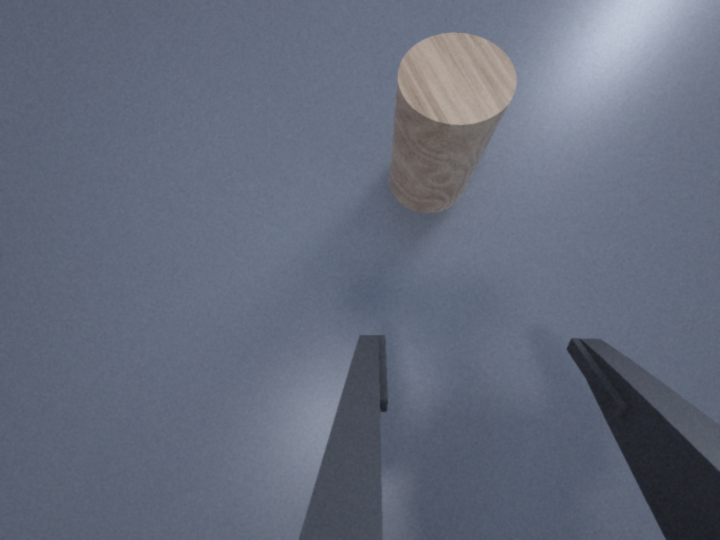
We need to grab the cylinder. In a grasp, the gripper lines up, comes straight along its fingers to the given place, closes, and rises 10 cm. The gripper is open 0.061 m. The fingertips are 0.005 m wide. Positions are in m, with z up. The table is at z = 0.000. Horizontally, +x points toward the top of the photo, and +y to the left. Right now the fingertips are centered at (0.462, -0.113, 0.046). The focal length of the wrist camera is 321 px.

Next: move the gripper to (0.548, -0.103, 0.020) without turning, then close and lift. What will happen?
It's held firmly, and lifts cleanly.

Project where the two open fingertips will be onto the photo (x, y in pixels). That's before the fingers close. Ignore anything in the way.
(359, 167) and (482, 167)

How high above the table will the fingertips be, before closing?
0.020 m

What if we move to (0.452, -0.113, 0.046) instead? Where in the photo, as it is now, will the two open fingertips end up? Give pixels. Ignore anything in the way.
(386, 367) and (573, 371)

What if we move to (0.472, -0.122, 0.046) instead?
(411, 308) and (589, 311)
